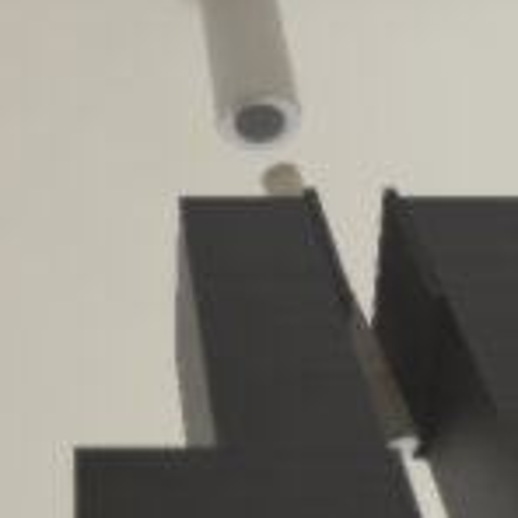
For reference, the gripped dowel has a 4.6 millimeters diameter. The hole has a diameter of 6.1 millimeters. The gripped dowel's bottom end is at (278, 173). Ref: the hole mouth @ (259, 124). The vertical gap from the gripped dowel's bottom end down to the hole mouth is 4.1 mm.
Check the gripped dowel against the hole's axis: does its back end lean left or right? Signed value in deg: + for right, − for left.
11.3
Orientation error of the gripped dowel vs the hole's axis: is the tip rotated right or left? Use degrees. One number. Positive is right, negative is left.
-11.3
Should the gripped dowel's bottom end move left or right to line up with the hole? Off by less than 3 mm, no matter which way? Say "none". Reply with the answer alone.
none
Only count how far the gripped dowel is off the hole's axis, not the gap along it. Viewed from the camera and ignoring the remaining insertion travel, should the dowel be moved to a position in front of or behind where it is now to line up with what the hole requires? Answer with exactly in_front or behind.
in_front
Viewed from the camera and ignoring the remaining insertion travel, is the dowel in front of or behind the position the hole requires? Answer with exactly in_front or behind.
behind
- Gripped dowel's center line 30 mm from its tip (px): (383, 413)
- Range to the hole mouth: 14.9 cm
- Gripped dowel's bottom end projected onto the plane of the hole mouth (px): (273, 146)
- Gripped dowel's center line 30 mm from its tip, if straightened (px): (323, 419)
